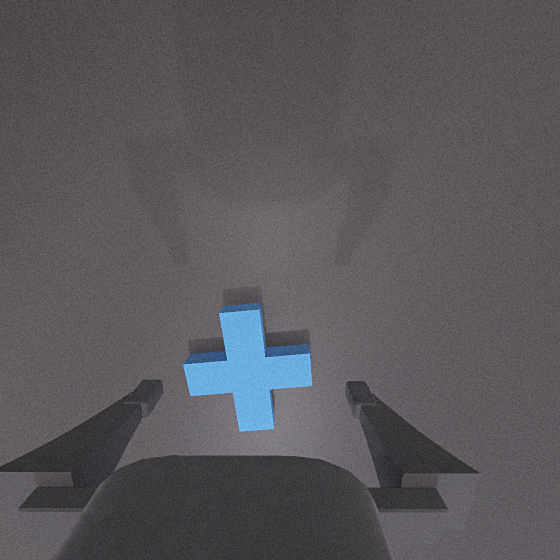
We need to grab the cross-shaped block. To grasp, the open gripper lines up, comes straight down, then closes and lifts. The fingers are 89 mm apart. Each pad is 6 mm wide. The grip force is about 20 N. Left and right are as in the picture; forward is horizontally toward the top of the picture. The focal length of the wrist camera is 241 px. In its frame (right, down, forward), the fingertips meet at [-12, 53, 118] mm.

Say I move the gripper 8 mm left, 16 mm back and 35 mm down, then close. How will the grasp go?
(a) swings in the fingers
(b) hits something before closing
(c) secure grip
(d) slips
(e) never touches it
e

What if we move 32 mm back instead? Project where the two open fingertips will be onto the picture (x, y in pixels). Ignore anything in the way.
[171, 438] and [340, 439]

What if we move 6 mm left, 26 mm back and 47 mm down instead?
[189, 371] and [316, 372]

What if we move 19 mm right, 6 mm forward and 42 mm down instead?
[221, 333] and [357, 335]

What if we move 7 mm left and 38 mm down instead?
[179, 345] and [318, 347]
